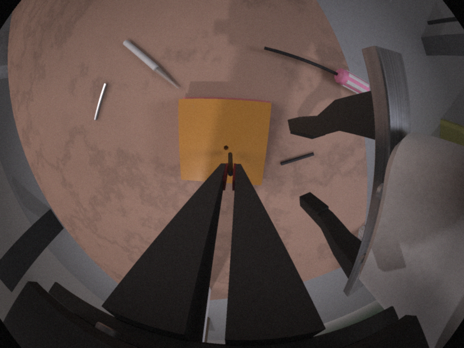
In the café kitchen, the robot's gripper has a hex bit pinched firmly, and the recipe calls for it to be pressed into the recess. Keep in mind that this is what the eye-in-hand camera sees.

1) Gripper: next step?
Swing the hex bit's back end 3.5° left, pivoting on its tip. Turn it 2.3° clockwise, as seen from its back end. Move the hex bit 5.2 mm left and 3.7 mm toward the camera. Then push it straight in.

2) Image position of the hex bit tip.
[230, 154]

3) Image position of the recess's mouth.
[226, 147]

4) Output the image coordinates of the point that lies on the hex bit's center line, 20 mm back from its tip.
[230, 162]

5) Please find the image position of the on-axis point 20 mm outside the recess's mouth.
[224, 154]

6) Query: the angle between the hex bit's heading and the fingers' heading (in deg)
3.6

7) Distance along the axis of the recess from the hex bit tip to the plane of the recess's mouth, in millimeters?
Hard to tell at this size: roughly 0 to 8 mm. A closer look would help.

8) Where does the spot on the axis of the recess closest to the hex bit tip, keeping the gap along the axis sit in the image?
[225, 149]

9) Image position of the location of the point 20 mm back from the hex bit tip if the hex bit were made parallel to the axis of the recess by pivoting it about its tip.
[229, 161]

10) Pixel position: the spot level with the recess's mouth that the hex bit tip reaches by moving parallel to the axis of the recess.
[230, 152]
